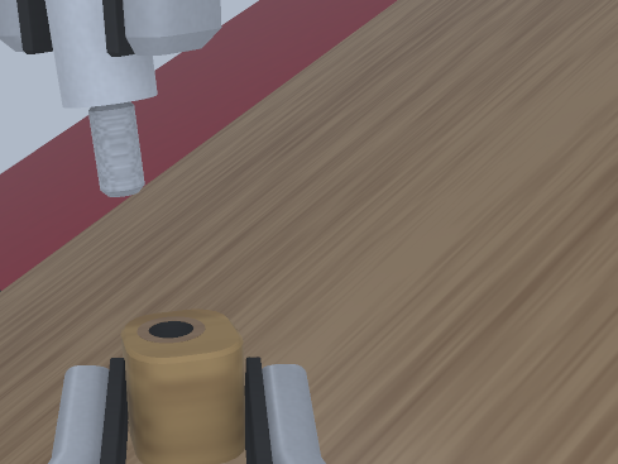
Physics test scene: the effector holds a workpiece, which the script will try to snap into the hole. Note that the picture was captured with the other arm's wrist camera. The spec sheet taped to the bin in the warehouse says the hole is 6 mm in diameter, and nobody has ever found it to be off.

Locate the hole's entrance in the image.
(171, 329)

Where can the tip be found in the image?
(123, 193)

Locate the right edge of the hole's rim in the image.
(193, 327)

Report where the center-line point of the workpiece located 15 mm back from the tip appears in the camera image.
(104, 64)

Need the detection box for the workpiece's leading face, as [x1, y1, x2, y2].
[108, 190, 139, 197]

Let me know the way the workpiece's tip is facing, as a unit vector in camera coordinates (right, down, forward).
[0.12, 0.92, 0.38]

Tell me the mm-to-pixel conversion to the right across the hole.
7.5

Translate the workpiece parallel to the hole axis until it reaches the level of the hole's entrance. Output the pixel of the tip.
(135, 336)

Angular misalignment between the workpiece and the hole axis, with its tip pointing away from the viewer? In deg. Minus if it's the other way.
-3

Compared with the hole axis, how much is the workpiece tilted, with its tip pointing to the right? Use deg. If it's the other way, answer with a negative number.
4

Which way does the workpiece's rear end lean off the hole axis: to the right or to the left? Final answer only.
Left

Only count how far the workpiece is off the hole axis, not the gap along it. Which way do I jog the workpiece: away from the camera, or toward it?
away

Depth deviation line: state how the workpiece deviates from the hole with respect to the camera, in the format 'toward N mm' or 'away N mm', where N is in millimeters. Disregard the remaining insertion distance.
toward 1.4 mm

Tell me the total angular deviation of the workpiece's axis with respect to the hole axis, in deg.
5 deg
